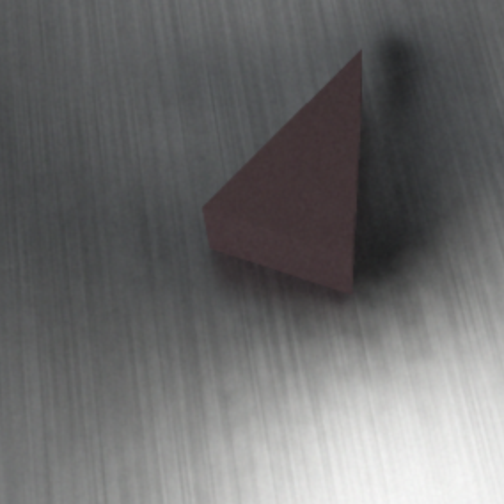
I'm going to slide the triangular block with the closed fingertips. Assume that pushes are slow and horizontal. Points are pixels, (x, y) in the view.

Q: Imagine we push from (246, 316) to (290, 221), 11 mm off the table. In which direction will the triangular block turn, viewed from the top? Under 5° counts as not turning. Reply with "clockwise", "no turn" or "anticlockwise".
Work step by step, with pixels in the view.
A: In the view, it goes mostly up.
The center of mass is at (307, 188). Projected to the push's height, it's at (307, 181).
The push's line passes through the center of mass.
Pushing up, through the center of mass, slides it with almost no turn.
Answer: no turn
